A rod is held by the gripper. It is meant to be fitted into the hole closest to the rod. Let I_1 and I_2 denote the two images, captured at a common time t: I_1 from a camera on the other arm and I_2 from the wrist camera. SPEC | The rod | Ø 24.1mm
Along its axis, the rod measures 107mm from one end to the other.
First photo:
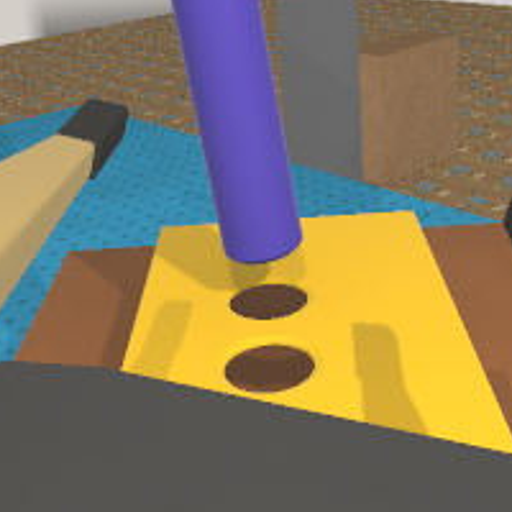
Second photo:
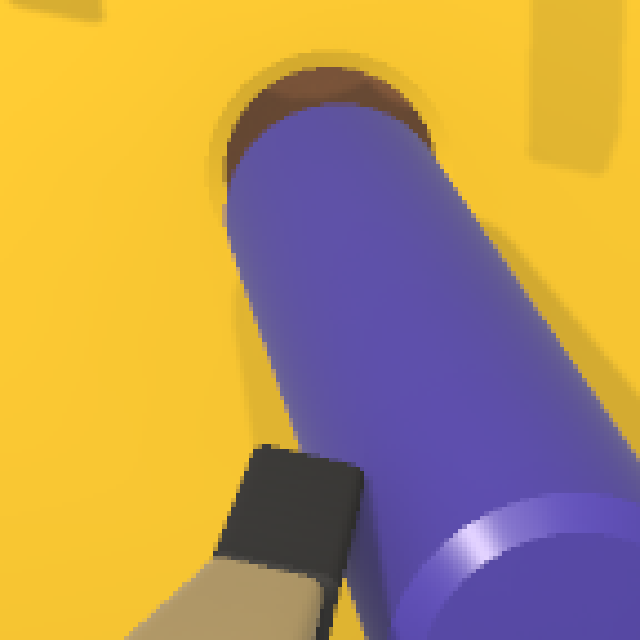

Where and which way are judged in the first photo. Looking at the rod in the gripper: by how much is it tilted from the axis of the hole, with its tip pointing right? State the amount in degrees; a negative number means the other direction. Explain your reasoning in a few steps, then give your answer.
Tip at (264, 250)
50 mm back along its center line: (233, 89)
If it were straight, that would be at (253, 89)
The difference has a component of 20.3 px left
At about 3.52 px/mm, that's 20.3 / 3.52 = 5.8 mm
Its tail end leans asin(5.8 / 50) = 7° that way, so its tip points right
So: 7

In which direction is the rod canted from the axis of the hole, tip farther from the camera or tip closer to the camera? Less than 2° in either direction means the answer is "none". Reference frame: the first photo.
closer
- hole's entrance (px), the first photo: (268, 296)
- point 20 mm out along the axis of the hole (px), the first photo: (263, 237)
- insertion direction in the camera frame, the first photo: [0.05, 0.95, 0.30]
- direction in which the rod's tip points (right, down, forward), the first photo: [0.17, 0.95, 0.26]
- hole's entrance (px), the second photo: (330, 173)
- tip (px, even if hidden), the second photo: (334, 208)
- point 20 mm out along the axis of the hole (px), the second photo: (335, 218)
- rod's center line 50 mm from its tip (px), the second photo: (415, 370)
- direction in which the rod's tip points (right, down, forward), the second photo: [-0.21, -0.39, 0.90]
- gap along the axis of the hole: 15.8 mm
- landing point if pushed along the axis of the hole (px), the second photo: (331, 173)
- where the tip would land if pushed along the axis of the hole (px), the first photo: (268, 296)
